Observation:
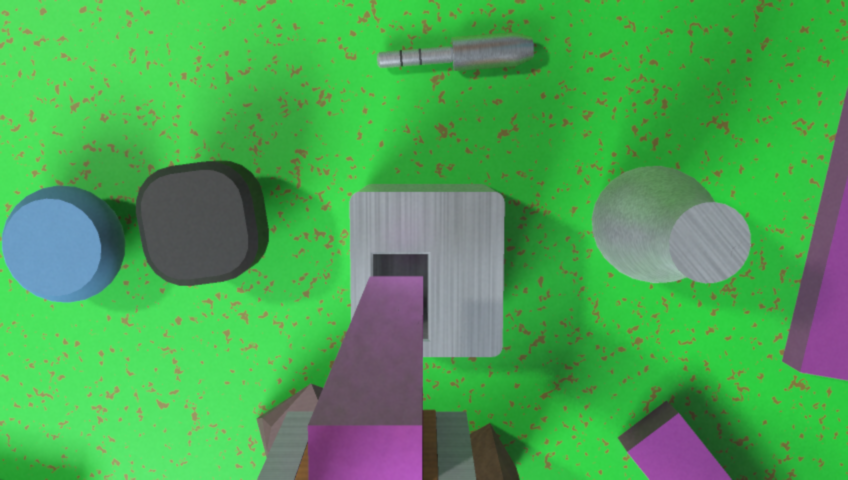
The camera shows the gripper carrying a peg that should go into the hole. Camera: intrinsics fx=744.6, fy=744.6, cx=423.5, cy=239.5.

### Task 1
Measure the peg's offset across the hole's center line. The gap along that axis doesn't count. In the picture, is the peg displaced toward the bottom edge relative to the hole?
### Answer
No
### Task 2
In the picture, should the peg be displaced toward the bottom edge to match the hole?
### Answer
Yes
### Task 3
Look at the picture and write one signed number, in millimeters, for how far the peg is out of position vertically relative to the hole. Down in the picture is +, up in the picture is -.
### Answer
-1.0 mm
